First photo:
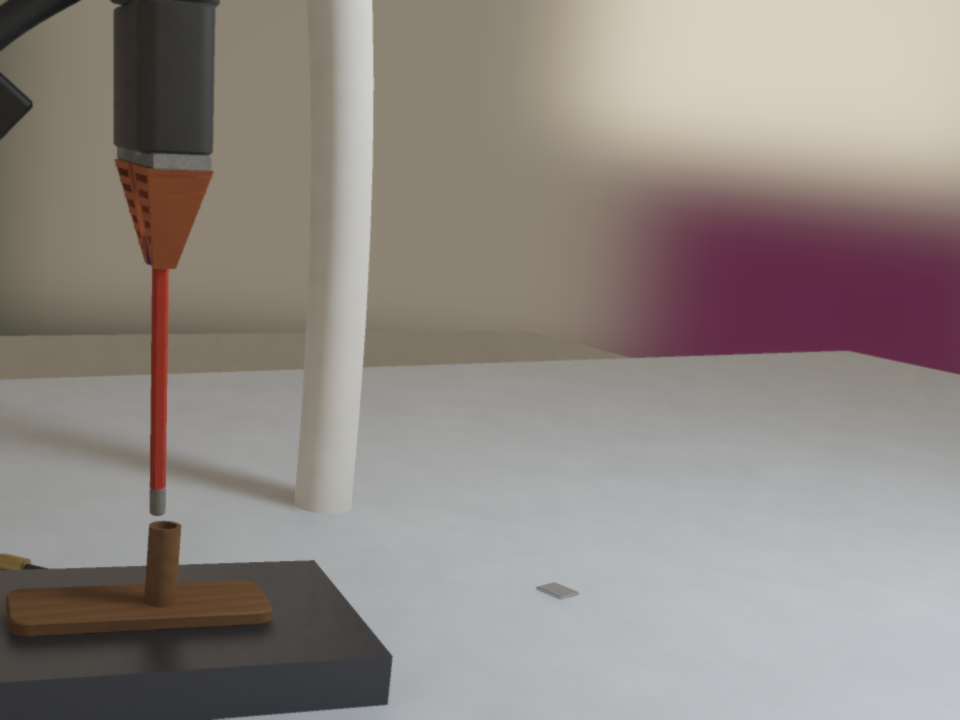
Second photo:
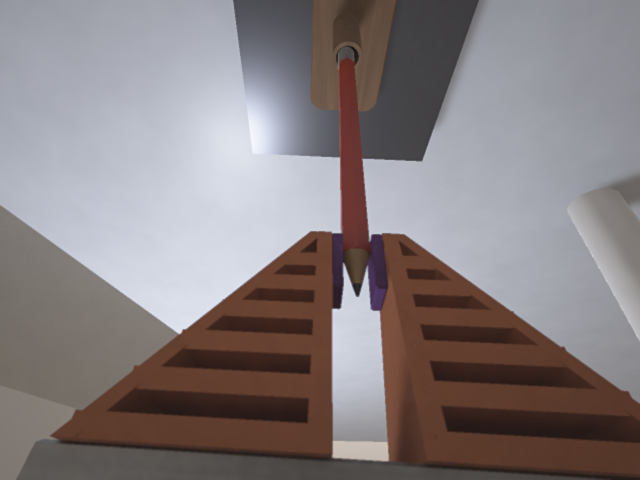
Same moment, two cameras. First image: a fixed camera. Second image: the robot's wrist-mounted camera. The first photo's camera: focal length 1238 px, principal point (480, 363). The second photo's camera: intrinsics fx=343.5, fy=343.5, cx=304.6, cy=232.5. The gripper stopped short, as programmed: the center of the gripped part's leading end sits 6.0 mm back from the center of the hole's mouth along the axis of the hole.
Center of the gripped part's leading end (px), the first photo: (157, 514)
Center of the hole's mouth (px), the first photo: (165, 525)
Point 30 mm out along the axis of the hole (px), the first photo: (169, 463)
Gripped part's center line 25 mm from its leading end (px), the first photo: (158, 462)
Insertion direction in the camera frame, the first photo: [-0.11, 0.98, 0.16]
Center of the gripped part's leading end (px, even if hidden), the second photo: (345, 54)
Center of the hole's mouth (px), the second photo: (347, 57)
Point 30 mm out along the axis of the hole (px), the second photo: (348, 89)
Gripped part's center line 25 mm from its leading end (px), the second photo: (346, 77)
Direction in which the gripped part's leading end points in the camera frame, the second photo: [0.06, -0.74, 0.67]
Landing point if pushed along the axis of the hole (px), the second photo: (345, 48)
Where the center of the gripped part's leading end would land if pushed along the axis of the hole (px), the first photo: (156, 526)
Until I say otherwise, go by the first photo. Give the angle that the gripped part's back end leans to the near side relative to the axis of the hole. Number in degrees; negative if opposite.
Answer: +1
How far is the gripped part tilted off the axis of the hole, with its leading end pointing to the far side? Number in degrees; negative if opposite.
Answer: +1
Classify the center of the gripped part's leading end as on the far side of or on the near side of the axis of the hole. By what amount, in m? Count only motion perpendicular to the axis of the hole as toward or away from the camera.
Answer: Near side, 0.0020 m
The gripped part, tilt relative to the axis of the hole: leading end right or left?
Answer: Right
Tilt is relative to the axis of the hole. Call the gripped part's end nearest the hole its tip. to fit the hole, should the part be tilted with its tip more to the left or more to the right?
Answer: left
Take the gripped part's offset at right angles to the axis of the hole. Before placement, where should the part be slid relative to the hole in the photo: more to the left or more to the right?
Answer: It should be slid more to the right.
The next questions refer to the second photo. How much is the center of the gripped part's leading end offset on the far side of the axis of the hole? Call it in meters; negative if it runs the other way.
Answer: -0.0043
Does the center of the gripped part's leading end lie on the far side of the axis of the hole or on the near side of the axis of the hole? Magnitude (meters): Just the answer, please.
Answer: Near side, 0.0043 m
